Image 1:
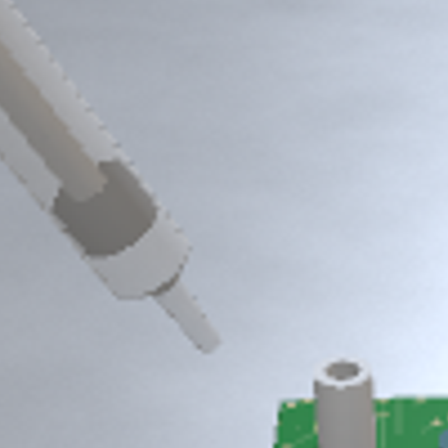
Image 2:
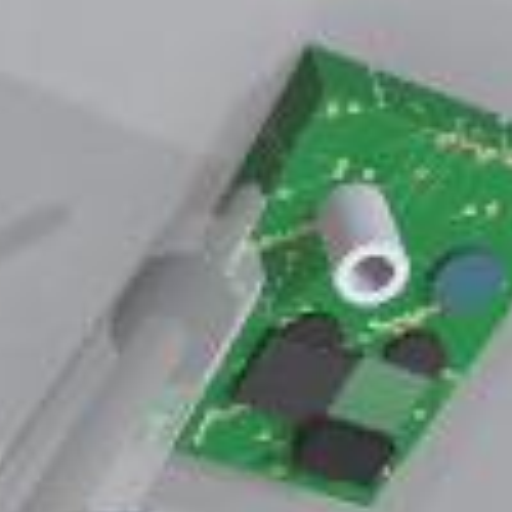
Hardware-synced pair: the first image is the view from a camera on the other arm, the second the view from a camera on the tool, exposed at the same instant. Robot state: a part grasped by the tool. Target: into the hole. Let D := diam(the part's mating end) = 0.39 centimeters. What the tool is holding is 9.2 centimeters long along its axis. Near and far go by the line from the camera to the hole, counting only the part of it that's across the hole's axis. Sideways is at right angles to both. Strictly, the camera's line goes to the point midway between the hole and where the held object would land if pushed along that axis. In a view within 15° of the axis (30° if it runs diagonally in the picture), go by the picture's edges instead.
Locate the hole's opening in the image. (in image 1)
(342, 370)

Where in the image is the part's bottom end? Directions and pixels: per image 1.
(211, 344)

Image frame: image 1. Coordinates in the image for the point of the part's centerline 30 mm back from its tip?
(63, 155)

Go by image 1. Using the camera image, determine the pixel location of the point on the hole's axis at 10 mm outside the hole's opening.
(337, 300)

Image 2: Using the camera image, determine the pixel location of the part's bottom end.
(250, 198)

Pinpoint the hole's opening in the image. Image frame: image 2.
(372, 274)

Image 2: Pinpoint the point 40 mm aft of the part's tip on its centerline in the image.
(102, 431)

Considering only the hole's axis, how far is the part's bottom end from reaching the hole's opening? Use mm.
1.6 mm

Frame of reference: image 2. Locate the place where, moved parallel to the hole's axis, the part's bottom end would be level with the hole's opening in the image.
(247, 189)

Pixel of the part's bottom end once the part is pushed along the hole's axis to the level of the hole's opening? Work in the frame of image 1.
(212, 355)

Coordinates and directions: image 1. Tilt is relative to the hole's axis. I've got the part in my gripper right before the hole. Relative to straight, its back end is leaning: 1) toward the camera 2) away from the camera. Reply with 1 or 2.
1

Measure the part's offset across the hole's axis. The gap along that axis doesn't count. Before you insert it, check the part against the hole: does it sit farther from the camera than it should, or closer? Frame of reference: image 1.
Farther

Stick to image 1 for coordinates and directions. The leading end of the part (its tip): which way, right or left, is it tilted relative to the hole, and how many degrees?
Right, 24.9°
